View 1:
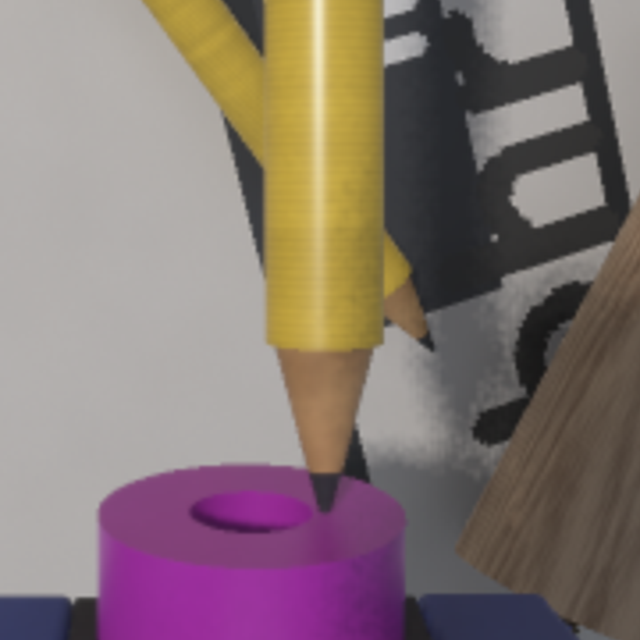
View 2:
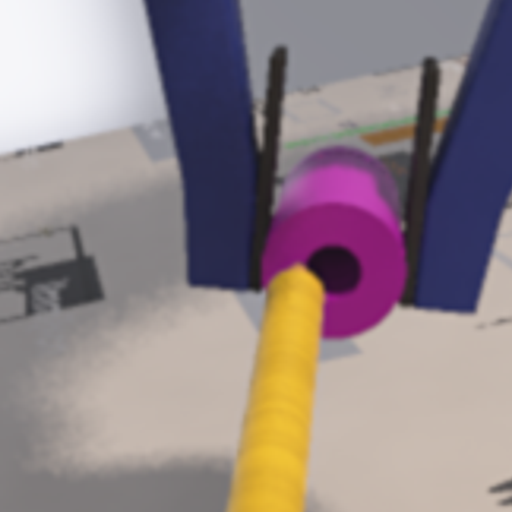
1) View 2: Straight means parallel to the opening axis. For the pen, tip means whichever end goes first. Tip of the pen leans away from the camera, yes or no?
No
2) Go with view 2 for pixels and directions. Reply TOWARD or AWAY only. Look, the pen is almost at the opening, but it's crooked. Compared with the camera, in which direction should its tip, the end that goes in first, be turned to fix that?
AWAY
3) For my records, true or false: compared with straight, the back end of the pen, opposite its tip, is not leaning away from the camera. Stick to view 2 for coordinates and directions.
False
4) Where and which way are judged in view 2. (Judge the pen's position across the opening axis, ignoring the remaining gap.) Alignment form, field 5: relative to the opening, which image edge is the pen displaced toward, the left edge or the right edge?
Left edge
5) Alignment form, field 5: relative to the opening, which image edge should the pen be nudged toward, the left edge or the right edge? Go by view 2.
Right edge
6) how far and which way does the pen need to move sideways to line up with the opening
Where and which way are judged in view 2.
5.1 mm right
